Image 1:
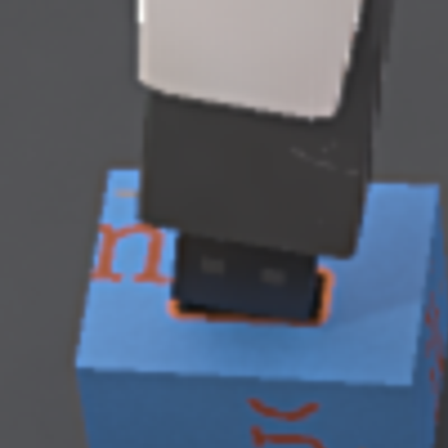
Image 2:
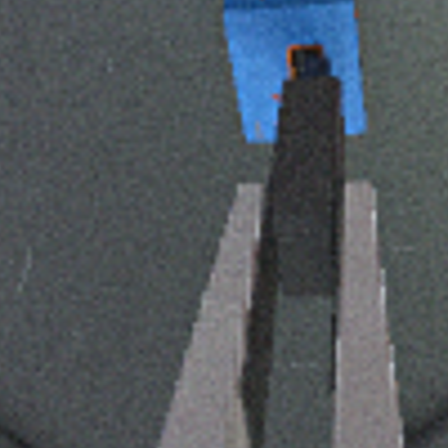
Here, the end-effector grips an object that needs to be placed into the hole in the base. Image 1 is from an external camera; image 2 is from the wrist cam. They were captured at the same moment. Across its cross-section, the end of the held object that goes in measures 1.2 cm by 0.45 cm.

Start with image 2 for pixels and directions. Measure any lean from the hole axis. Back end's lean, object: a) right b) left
b
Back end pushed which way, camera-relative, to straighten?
Away from the camera.
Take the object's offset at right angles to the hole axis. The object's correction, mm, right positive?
-2 mm
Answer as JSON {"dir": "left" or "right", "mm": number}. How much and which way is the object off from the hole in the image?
{"dir": "right", "mm": 2}
